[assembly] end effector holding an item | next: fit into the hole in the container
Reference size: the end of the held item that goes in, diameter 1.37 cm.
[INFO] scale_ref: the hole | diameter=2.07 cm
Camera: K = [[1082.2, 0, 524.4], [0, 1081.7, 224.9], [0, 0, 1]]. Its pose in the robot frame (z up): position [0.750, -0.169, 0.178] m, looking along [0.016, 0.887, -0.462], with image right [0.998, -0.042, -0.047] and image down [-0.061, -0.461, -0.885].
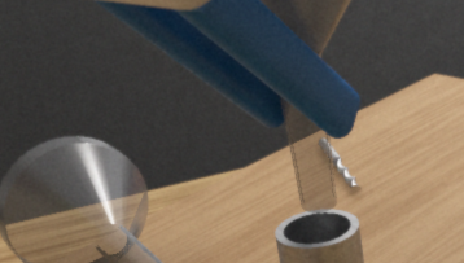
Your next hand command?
Tilt the item's top 5° further from the camera, pivoting on its bottom. Move the item 3.9 mm nearer to the camera. Then slide it straight in.
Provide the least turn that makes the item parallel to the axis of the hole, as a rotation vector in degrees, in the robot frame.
[-5, -1, 0]
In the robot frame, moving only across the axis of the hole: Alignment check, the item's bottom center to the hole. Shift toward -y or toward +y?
-y
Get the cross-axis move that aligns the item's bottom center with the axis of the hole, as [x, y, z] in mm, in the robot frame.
[-0.9, -4.2, 0.0]
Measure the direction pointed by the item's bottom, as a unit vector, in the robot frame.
[-0.02, 0.09, -1.00]
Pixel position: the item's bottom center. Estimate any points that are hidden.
(319, 203)
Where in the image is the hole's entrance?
(317, 227)
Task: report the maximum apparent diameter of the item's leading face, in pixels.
36 px
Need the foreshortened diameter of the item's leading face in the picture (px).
18 px
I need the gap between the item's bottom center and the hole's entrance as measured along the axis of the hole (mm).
6.2 mm
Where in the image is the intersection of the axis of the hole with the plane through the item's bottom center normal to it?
(314, 209)
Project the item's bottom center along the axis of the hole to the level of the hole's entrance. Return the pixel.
(321, 221)
